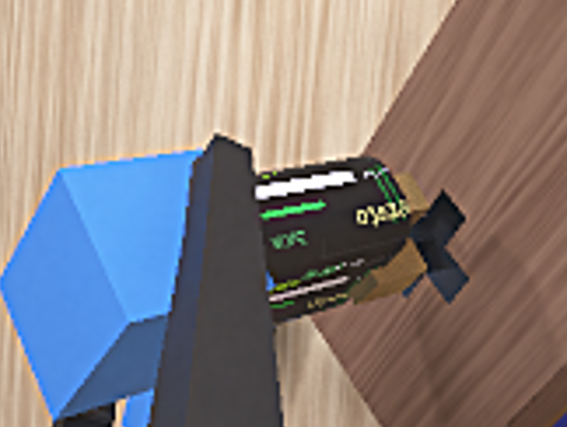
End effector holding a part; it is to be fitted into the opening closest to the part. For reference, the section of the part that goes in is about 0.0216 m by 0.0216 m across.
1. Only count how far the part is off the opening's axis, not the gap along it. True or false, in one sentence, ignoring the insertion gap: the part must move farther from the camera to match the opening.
True, it must move farther from the camera.

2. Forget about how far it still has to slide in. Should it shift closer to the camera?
No

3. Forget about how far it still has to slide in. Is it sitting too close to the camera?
Yes

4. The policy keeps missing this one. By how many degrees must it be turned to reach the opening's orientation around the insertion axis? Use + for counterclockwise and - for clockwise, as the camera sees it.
10°

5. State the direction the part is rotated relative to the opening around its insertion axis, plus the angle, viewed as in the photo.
clockwise, 10°

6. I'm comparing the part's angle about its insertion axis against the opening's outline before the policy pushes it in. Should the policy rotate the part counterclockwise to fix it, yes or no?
Yes.

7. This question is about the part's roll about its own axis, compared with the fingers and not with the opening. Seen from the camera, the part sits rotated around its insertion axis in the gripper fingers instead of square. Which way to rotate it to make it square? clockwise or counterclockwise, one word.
counterclockwise

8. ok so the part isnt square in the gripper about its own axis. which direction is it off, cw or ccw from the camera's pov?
cw

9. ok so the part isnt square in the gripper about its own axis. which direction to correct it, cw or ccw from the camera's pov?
ccw

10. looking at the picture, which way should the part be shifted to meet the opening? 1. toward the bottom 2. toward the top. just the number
1

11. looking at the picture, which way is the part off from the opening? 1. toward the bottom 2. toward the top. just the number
2

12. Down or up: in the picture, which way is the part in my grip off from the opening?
up

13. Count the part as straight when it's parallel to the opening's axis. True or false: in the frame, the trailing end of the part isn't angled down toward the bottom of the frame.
False

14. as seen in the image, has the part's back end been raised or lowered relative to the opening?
it's been lowered.
